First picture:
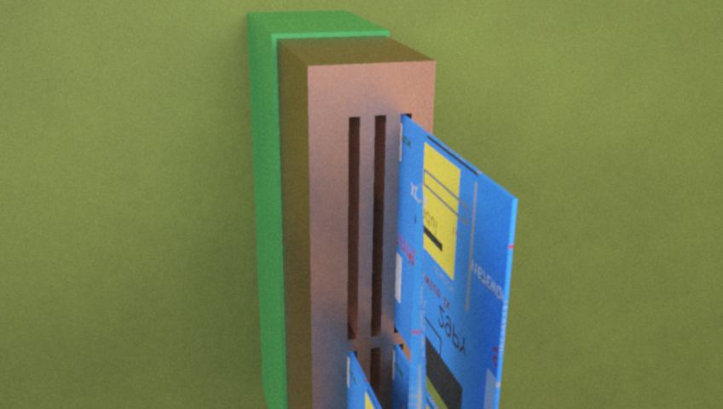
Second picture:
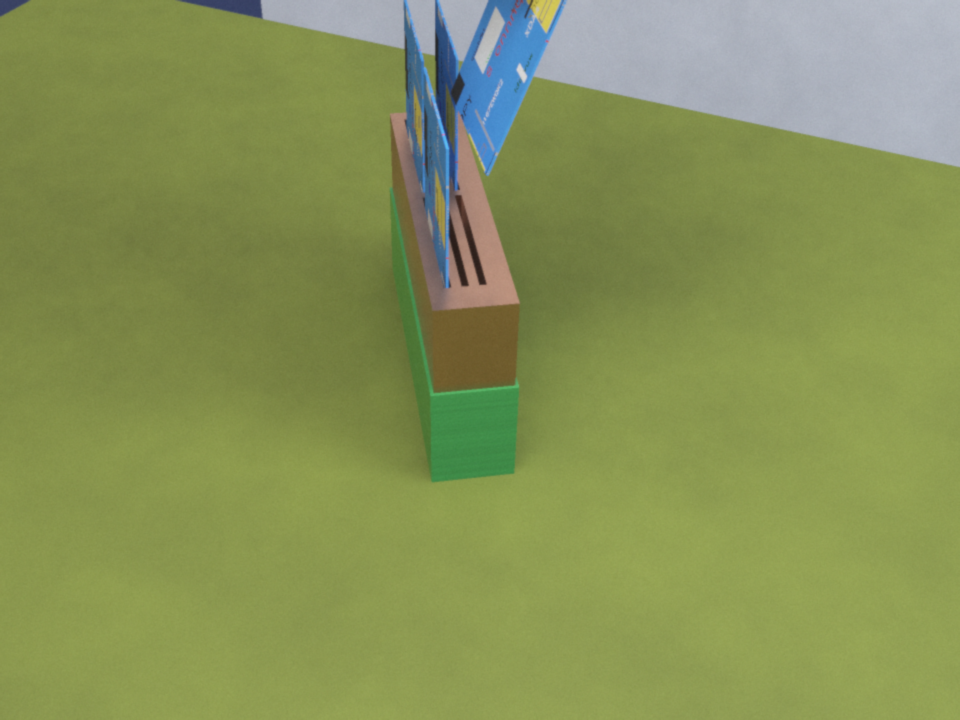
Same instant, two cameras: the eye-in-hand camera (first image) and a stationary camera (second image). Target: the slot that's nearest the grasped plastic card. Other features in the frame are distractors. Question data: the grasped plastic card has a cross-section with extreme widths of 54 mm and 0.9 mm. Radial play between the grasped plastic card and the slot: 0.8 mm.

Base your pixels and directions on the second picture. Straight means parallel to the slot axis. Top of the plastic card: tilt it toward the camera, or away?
Toward
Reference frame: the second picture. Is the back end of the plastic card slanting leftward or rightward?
It slants rightward.
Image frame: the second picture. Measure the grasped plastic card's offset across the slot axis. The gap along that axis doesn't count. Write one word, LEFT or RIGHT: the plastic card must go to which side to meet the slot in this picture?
RIGHT
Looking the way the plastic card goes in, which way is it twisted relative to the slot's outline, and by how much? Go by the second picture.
Counterclockwise, 3°
